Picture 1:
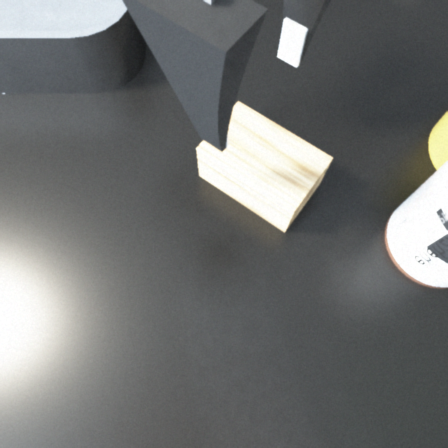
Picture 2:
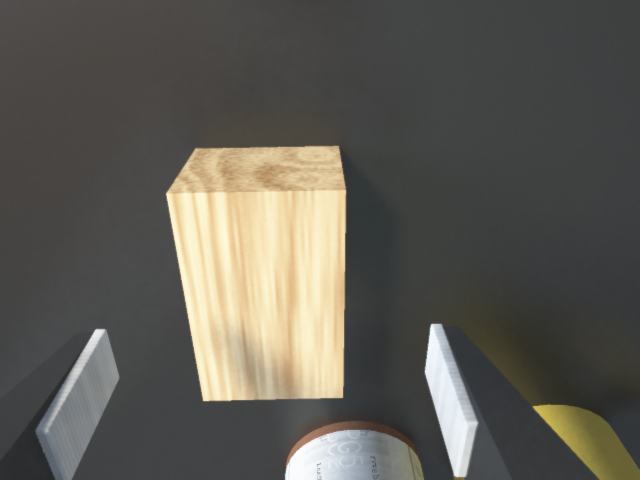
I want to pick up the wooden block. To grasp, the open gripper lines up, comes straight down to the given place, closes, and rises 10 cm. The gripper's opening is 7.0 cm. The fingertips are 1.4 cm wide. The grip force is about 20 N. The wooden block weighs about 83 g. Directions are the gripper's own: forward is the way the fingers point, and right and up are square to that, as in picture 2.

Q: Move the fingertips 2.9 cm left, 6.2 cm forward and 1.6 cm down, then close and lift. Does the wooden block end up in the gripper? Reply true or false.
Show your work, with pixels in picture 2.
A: Open fingertips: [101, 269] and [302, 266]
Their height above the table: 1.3 cm
Way in: a finger hits the wooden block at [302, 290].
Answer: false
